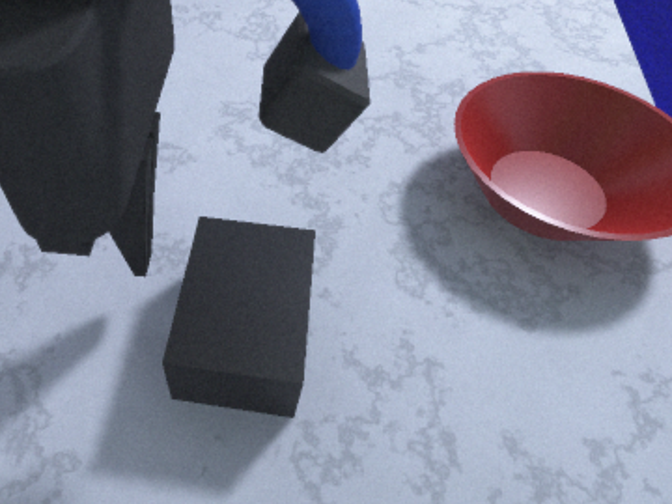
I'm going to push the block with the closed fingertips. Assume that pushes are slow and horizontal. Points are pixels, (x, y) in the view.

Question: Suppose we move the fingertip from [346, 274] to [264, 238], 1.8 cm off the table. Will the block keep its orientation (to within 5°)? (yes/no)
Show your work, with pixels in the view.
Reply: In the view, it goes mostly left.
The center of mass is at [244, 313].
The push's line passes above the center of mass.
Pushing left, above the center of mass, turns it counterclockwise.
Answer: no
